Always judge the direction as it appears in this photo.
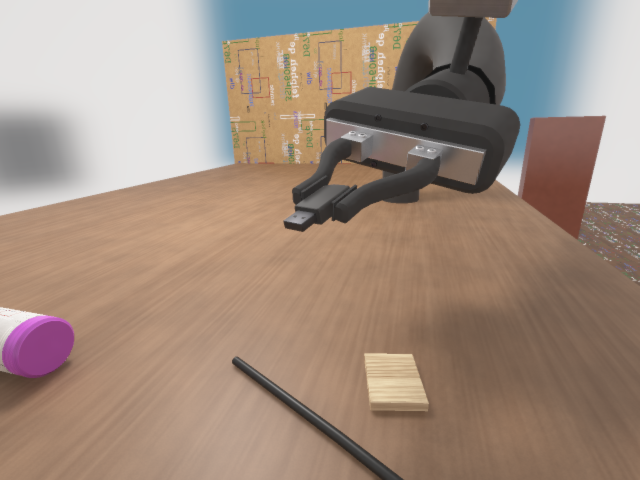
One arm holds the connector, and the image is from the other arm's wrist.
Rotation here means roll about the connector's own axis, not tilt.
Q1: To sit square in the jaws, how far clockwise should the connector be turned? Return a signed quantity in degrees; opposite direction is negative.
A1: 11.4
